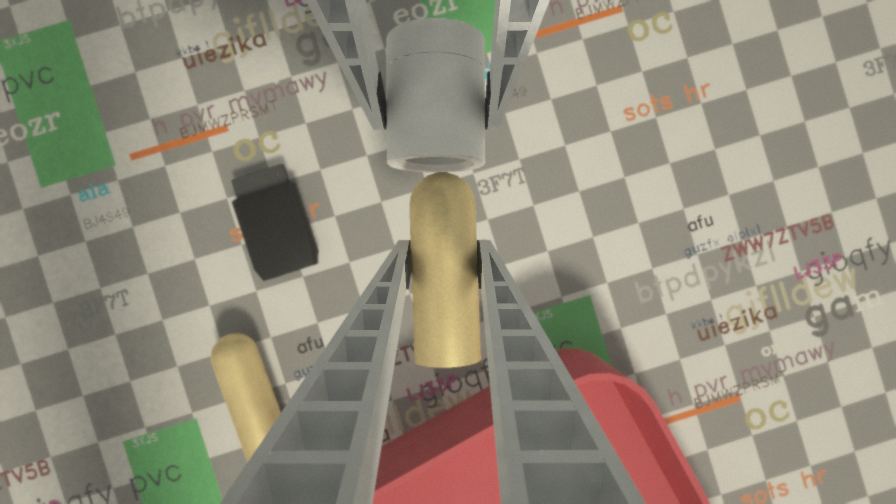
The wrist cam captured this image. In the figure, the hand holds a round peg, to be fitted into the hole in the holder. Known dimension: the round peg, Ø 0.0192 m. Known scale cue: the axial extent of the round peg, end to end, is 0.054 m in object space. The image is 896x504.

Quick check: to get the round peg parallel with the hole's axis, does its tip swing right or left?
Right
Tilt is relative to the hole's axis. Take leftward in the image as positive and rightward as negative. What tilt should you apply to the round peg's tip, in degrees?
-2°
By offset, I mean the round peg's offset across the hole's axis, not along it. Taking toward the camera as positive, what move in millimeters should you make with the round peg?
-6 mm
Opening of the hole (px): (436, 164)
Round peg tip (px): (441, 173)
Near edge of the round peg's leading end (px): (441, 172)
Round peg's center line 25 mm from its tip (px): (444, 259)
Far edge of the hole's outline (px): (436, 170)
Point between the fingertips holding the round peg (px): (444, 252)
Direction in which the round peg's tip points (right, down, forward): [-0.03, -1.00, 0.01]
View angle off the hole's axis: 80 deg
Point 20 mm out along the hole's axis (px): (436, 230)
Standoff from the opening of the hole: 4 mm
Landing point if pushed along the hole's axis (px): (441, 160)
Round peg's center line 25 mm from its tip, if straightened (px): (441, 259)
